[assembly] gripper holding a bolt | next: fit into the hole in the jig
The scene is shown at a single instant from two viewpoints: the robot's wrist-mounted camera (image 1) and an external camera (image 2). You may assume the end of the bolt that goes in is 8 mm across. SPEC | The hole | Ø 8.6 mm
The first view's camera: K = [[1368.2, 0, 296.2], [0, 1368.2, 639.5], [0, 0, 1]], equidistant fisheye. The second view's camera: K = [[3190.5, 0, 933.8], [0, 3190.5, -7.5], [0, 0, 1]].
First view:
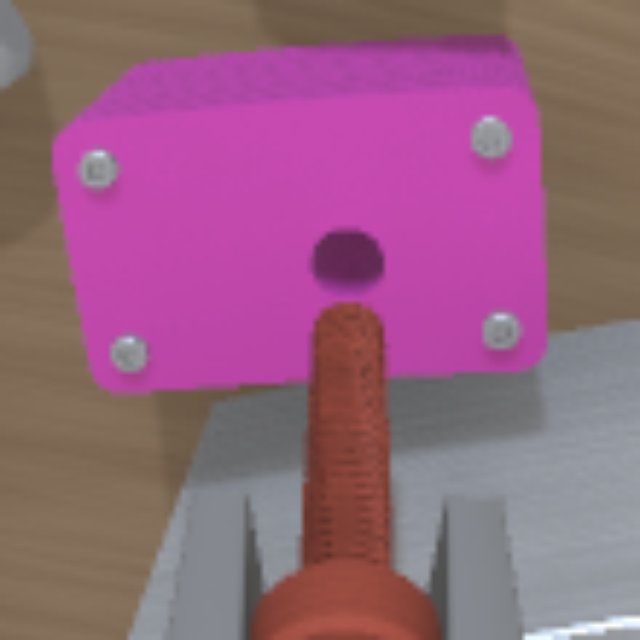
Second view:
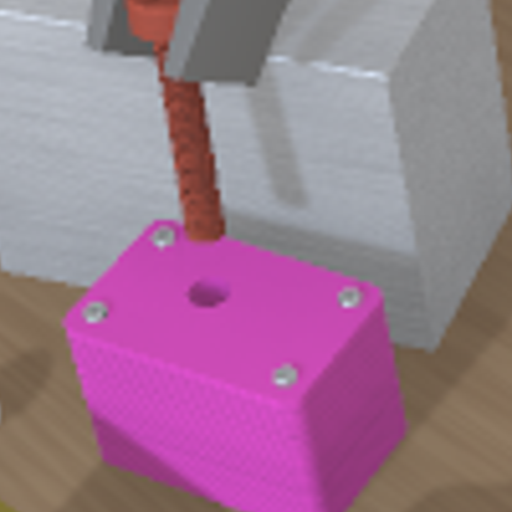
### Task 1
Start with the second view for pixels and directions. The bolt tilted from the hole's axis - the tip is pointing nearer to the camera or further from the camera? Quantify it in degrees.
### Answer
8° nearer
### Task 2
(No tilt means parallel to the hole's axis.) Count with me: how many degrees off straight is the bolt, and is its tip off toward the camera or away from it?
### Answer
8 degrees, toward the camera.
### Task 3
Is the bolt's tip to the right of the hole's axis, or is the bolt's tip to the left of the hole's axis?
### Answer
right
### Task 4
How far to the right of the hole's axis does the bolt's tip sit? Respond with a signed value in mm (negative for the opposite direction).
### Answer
2.0
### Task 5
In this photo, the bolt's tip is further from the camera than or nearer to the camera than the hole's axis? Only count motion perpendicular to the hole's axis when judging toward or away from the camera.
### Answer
further
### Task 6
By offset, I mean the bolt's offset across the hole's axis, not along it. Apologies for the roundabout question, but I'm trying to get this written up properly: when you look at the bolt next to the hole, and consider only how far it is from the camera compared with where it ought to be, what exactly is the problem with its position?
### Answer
It's too far from the camera
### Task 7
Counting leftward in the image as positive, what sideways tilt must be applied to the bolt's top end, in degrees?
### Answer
3°
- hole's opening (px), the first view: [347, 263]
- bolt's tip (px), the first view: [348, 331]
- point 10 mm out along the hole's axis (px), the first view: [341, 292]
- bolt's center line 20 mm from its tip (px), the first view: [347, 432]
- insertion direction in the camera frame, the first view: [0.10, -0.57, 0.82]
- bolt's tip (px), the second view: [206, 233]
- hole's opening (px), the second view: [209, 292]
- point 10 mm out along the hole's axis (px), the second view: [200, 256]
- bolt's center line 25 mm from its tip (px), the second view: [188, 128]
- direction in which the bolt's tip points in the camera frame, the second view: [0.02, 0.85, 0.52]
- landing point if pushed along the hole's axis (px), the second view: [217, 279]
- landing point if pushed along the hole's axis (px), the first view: [355, 291]
